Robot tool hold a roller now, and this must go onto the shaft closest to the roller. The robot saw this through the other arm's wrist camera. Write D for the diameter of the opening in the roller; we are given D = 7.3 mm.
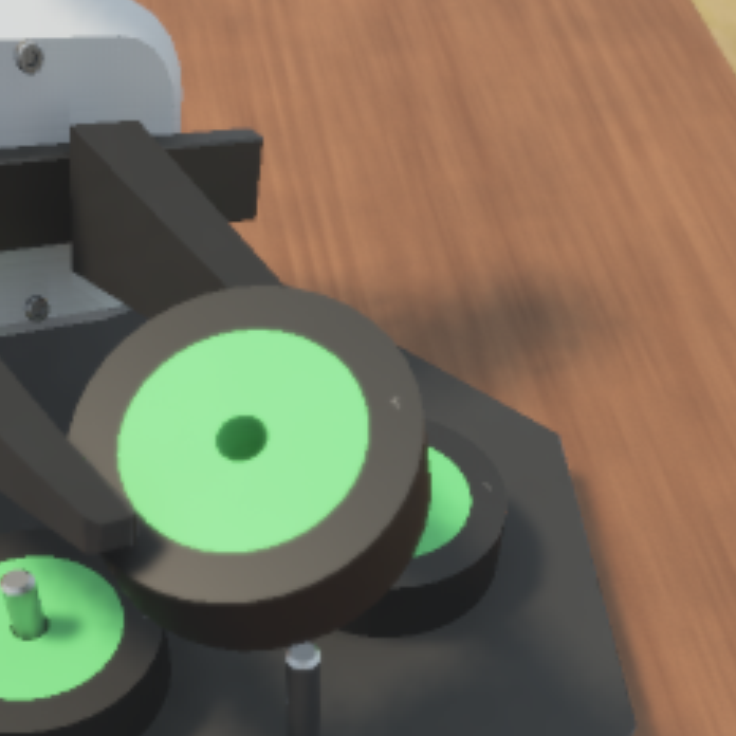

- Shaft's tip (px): (302, 652)
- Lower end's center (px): (264, 500)
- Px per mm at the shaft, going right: 5.8
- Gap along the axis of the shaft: 35 mm
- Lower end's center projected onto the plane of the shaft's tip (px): (271, 653)
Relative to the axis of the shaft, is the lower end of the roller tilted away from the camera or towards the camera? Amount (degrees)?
14 degrees away
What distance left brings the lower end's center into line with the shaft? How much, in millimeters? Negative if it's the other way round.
-6
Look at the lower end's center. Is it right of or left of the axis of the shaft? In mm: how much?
6 mm left
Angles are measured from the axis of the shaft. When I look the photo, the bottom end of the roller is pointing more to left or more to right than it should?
right
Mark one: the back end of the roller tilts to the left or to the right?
left
